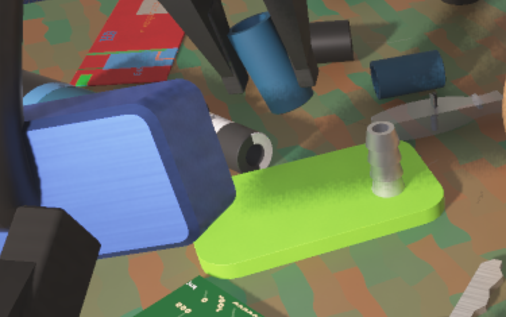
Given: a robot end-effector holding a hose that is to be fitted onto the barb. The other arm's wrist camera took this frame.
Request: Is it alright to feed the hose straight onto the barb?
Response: No. Tilt the hose's top 17 deg right and 8 deg to the near side, pivoting on its lower end. Move the hose 25.6 mm right and 18.9 mm to the near side. Then guide it straight on.

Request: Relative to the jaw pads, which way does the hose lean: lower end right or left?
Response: right

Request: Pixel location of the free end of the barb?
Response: (380, 128)

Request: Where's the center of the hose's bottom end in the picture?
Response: (292, 102)

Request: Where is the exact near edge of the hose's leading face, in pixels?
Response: (292, 111)

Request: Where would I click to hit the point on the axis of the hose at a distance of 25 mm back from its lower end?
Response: (252, 29)

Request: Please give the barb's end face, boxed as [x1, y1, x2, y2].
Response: [366, 121, 394, 135]

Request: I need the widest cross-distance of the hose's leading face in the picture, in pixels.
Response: 47 px

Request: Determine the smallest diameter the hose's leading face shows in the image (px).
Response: 15 px

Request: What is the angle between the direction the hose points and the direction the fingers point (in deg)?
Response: 17 deg

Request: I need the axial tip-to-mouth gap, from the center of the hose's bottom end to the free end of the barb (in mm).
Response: 2.4 mm

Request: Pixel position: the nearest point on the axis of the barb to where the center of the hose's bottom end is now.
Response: (379, 121)

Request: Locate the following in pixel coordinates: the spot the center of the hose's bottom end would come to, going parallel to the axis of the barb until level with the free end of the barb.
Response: (294, 109)

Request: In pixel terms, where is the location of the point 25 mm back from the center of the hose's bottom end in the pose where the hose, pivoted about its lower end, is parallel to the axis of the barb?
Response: (276, 27)
